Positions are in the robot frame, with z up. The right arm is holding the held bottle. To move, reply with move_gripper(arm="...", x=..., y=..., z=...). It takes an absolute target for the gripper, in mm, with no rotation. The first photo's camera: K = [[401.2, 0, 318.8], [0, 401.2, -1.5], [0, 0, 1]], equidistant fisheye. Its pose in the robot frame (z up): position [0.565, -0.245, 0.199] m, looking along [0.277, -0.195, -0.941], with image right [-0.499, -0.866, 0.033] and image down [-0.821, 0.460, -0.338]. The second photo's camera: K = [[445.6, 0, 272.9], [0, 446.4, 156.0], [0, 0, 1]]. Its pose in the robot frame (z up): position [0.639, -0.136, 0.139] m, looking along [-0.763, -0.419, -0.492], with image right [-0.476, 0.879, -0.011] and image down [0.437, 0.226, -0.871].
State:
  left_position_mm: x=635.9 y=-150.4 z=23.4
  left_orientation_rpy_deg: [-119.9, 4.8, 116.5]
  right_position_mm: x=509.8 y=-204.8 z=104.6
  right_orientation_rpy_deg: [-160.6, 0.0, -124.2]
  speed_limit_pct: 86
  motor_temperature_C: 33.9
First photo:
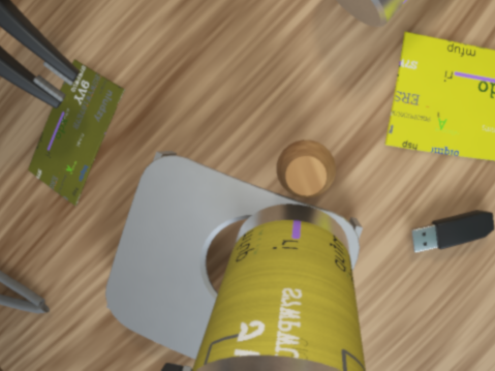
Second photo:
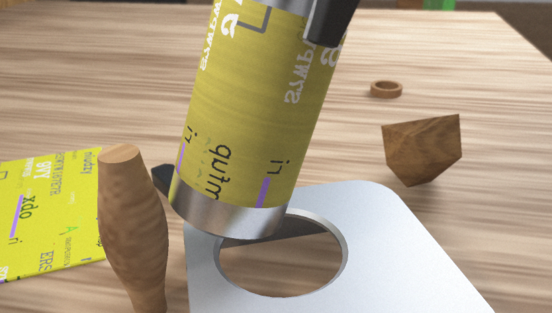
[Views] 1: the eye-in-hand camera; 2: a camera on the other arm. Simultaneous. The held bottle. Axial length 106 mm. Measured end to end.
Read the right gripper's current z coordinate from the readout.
104.6
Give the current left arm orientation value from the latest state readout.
[-119.9, 4.8, 116.5]
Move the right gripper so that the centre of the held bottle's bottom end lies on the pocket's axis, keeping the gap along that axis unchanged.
move_gripper(arm="right", x=504.4, y=-184.1, z=104.6)
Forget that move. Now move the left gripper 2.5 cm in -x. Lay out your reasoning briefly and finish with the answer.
Now at x=635.9 y=-150.4 z=23.4
Move by x=-25.0 y=0.0 z=0.0
x: 635.9 - 25.0 = 610.9
y: -150.4 + 0.0 = -150.4
z: 23.4 + 0.0 = 23.4
Answer: move_gripper(arm="left", x=610.9, y=-150.4, z=23.4)
